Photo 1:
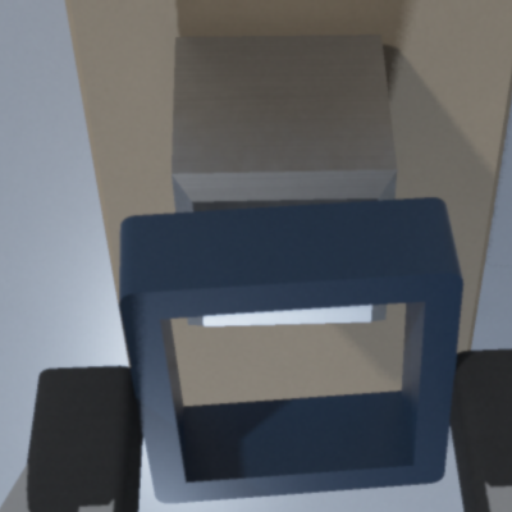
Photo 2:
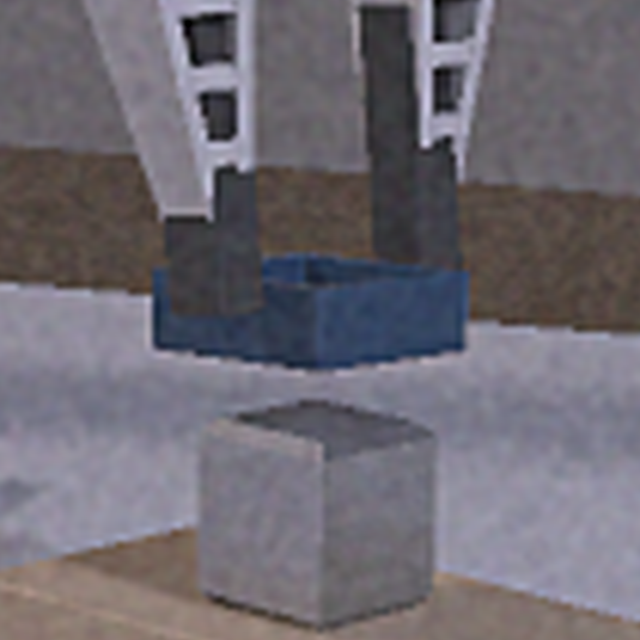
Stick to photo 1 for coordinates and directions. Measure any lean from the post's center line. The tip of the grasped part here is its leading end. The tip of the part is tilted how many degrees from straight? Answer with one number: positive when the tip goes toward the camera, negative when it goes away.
-3°

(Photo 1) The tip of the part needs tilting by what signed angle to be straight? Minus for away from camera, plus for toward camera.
+3°

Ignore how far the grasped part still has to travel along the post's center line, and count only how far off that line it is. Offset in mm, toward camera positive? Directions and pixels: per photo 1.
1 mm

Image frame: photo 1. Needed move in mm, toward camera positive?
-1 mm

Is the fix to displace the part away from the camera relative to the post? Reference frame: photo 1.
Yes

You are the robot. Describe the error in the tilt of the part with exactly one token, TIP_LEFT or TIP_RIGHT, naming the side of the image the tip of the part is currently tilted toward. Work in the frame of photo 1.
TIP_LEFT
